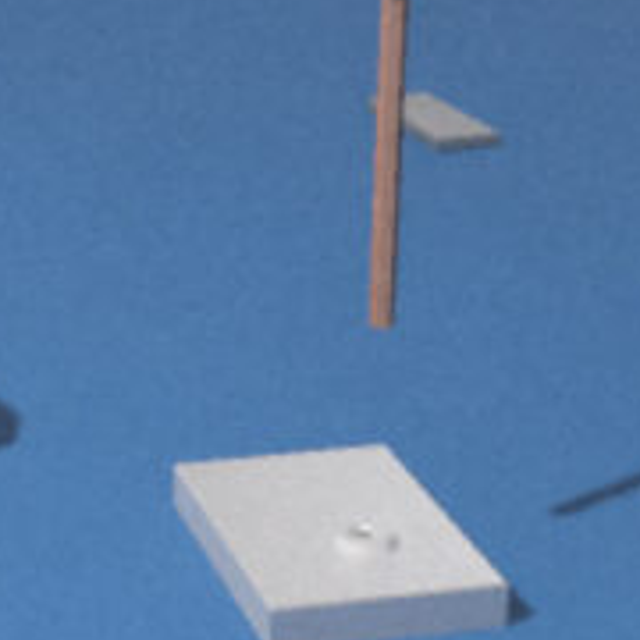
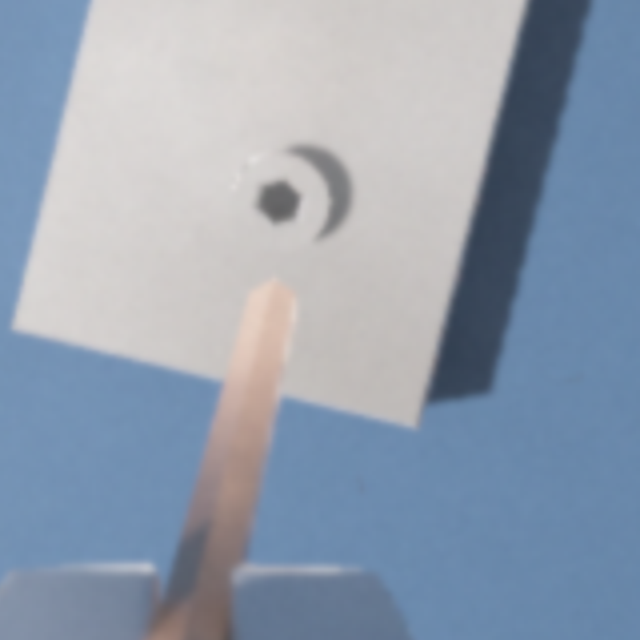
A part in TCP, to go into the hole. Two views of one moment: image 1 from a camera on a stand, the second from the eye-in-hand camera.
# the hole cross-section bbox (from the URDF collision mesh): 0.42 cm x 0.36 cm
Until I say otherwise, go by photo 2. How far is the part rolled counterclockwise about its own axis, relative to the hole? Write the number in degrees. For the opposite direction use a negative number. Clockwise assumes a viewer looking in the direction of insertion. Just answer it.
13.2

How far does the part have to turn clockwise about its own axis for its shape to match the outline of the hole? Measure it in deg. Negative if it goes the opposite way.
13.2

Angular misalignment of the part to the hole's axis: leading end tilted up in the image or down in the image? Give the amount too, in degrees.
up, 0.2°

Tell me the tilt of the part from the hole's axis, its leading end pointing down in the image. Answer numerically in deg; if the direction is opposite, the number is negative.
-0.2

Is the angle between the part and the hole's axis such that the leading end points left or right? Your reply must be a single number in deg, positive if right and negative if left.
1.3
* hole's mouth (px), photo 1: (363, 532)
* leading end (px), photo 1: (381, 325)
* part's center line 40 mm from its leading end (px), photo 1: (392, 66)
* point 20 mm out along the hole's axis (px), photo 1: (370, 415)
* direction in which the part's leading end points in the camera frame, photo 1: [0.03, 0.90, 0.43]
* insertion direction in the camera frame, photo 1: [0.01, 0.91, 0.42]
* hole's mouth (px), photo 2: (279, 203)
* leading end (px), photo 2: (273, 304)
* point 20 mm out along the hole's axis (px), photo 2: (271, 253)
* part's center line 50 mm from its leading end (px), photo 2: (214, 547)
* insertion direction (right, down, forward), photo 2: [-0.01, -0.08, 1.00]
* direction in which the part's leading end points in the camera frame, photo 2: [0.01, -0.08, 1.00]
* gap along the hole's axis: 34.9 mm
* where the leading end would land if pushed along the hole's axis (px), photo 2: (288, 208)
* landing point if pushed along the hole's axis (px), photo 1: (369, 532)

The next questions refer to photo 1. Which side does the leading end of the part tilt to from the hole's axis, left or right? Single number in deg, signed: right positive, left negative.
0.9
